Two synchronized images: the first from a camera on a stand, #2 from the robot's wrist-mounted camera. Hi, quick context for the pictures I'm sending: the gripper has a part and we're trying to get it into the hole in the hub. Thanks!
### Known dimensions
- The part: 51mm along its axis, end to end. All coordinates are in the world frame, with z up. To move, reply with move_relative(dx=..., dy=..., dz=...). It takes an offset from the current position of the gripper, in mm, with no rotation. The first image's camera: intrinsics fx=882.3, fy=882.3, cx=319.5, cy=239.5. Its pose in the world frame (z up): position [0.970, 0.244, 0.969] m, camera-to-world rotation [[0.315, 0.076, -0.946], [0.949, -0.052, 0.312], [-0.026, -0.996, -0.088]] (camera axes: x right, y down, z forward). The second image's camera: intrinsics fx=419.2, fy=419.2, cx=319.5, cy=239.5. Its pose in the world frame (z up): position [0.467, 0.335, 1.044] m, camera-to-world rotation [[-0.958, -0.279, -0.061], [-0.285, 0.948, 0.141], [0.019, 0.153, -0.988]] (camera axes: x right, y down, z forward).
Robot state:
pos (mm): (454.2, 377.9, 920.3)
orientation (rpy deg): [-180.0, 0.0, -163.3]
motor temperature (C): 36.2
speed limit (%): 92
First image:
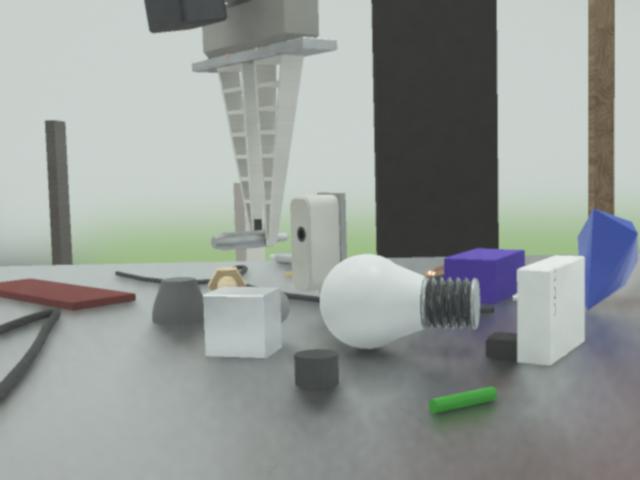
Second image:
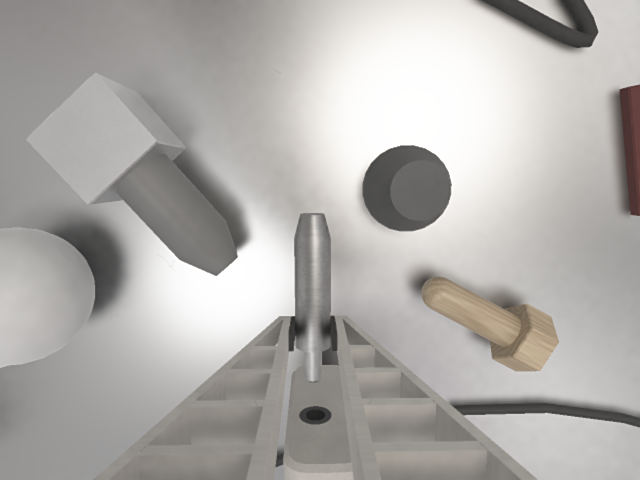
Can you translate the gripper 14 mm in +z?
move_relative(dx=0.0, dy=0.0, dz=14.0)
